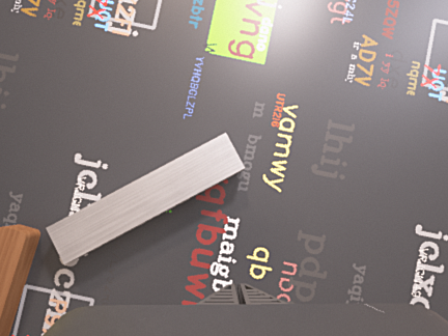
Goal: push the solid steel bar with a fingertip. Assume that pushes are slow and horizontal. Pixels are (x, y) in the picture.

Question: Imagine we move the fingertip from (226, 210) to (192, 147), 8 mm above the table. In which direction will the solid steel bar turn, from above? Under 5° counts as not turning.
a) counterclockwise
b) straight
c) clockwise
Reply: a
